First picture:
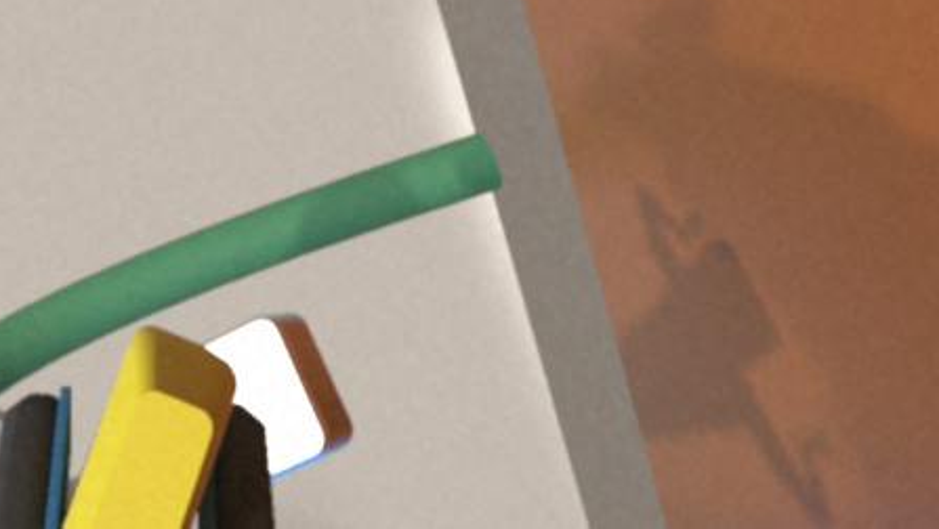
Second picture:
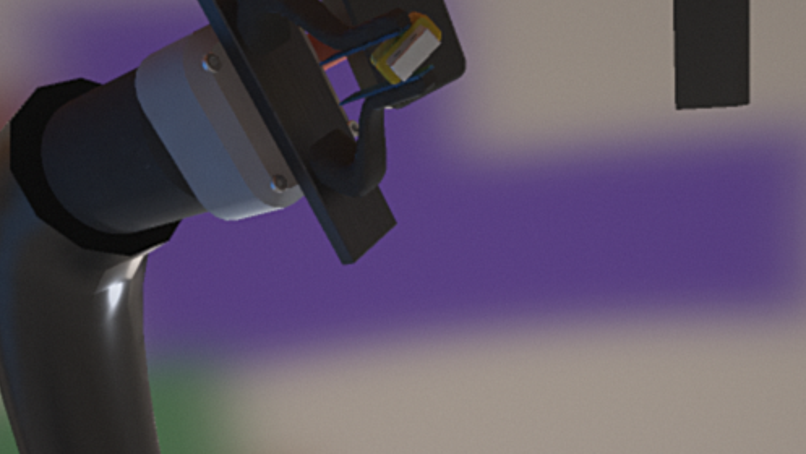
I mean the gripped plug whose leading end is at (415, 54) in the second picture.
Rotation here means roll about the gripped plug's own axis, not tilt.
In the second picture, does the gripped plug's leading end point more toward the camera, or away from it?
toward
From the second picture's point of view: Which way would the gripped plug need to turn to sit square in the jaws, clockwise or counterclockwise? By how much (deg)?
clockwise, 19 degrees
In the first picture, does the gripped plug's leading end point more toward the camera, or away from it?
away
